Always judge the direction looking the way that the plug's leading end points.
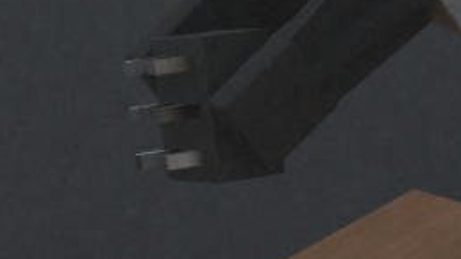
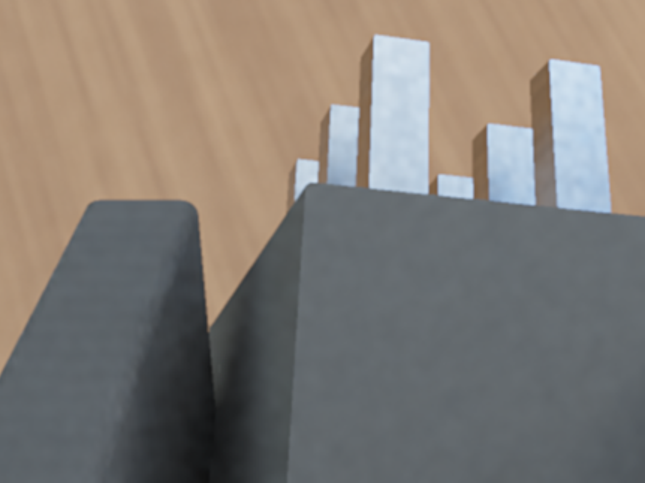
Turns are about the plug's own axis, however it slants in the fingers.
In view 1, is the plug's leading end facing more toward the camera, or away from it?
Toward
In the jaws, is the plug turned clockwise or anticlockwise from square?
Clockwise
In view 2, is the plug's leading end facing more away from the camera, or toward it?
Away
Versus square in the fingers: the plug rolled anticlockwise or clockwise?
Clockwise
